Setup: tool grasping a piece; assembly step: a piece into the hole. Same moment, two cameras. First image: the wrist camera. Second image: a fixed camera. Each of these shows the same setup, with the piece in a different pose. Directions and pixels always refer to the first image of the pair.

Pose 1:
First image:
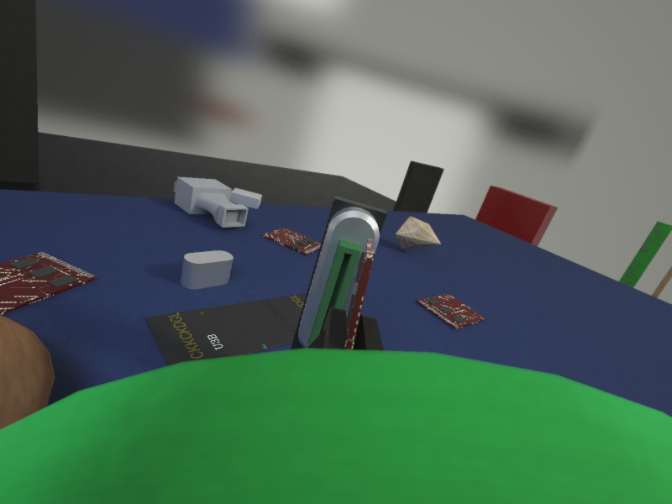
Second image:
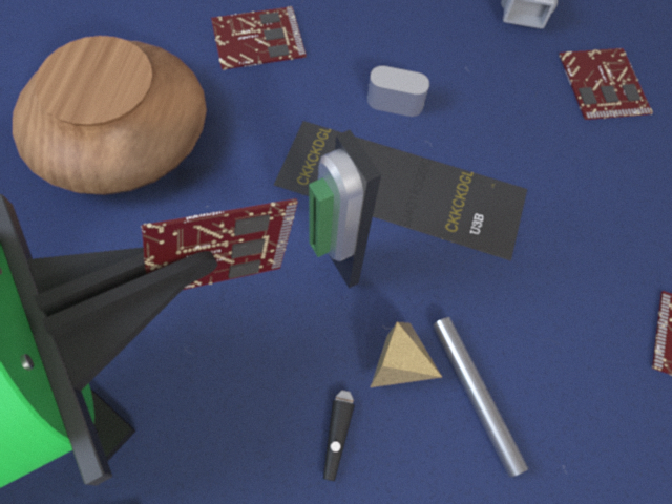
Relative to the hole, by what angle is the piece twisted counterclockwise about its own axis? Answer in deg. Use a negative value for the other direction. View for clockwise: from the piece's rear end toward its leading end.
+5

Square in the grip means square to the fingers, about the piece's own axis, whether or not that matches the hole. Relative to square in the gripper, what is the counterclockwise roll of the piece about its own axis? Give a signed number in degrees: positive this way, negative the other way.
+4

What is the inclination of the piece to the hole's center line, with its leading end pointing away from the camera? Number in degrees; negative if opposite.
+15

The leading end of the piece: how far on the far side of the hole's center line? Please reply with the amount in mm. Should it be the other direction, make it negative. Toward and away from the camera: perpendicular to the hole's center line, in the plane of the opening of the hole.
-10.3

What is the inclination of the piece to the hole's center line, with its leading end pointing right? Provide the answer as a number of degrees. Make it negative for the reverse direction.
+4

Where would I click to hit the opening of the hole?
(332, 303)

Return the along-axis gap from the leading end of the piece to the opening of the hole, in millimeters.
14.1 mm

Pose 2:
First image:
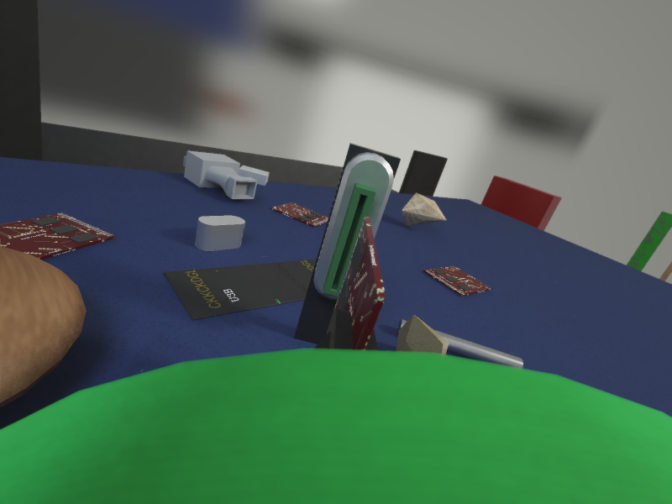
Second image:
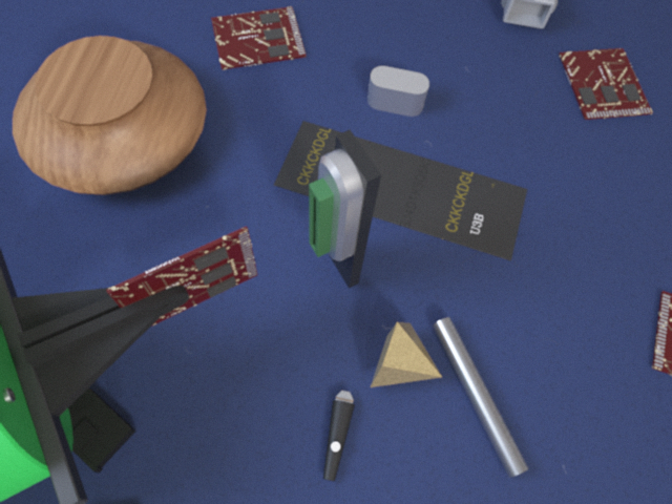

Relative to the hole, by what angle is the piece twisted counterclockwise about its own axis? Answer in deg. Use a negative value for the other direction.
0

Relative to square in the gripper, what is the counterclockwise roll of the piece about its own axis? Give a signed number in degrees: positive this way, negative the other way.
0

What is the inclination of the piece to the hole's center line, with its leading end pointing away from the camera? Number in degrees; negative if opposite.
0

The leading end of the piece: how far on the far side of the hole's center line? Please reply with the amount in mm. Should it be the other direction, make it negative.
0.0

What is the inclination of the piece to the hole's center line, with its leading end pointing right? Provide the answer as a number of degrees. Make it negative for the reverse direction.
0

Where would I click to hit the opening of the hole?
(347, 245)

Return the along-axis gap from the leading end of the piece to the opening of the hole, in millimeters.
27.2 mm

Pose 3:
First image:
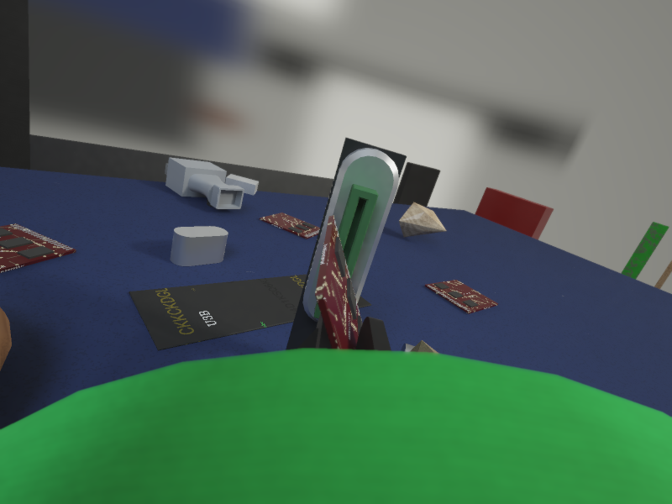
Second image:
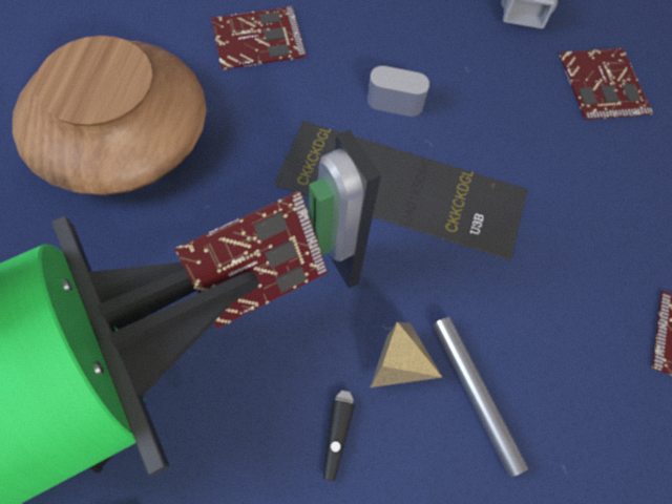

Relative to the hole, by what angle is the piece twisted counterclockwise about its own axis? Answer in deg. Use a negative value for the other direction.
+30

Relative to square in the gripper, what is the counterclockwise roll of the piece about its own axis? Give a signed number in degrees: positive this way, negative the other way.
+30

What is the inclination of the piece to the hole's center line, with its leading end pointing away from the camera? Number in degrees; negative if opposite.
-2

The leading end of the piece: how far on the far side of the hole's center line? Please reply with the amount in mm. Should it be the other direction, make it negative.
+4.7

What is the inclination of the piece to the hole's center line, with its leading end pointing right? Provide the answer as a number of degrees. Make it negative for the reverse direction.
+1

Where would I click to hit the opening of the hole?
(344, 260)

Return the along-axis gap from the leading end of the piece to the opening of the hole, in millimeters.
0.8 mm
